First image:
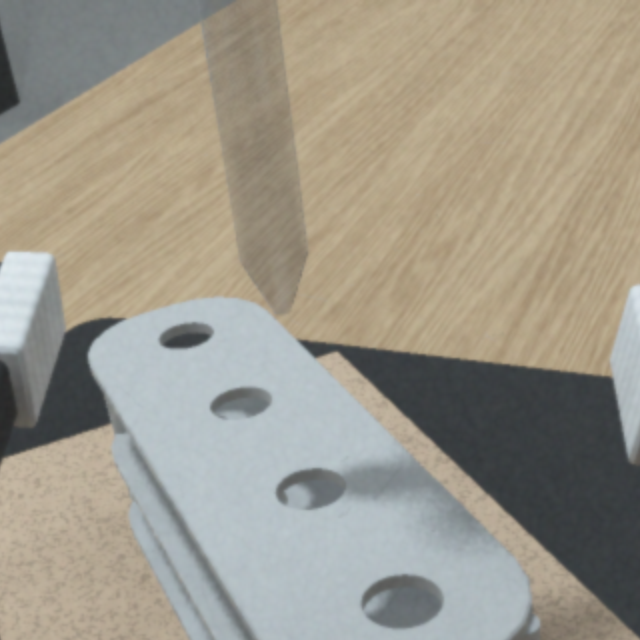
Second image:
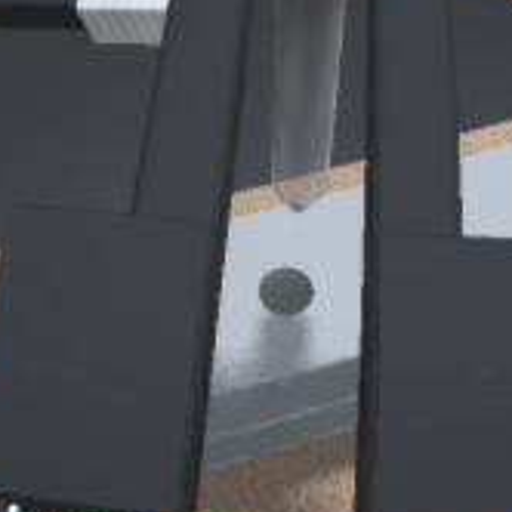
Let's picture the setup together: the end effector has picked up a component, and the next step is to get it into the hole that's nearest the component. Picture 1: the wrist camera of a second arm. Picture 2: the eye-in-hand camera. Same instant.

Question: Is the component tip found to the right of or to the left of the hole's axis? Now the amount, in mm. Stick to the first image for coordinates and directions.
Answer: 0.4 mm left
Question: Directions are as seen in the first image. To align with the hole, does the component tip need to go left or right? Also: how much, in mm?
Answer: 0.4 mm right
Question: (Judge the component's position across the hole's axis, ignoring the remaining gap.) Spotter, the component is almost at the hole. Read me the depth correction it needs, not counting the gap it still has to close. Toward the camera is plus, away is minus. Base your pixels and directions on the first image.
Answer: +1.2 mm
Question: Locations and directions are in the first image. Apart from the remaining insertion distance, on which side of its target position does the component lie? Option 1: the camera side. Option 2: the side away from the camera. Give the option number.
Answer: 2
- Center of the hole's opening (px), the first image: (310, 488)
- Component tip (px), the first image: (282, 311)
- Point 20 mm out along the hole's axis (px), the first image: (295, 385)
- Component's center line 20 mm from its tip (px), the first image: (264, 185)
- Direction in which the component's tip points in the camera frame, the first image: [0.14, 0.82, 0.56]
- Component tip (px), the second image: (297, 207)
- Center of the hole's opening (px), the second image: (286, 291)
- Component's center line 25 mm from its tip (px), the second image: (302, 127)
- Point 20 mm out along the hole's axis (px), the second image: (289, 243)
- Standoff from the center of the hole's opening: 32.5 mm
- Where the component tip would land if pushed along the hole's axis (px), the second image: (291, 289)
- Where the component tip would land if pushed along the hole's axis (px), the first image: (307, 485)
